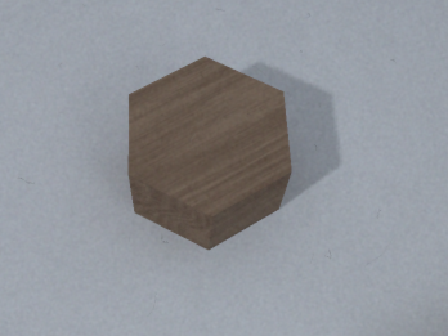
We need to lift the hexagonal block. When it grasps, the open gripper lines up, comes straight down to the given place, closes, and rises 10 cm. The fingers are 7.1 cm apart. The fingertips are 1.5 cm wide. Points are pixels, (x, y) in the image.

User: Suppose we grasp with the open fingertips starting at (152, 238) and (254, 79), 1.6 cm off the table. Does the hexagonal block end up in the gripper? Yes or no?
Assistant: Yes
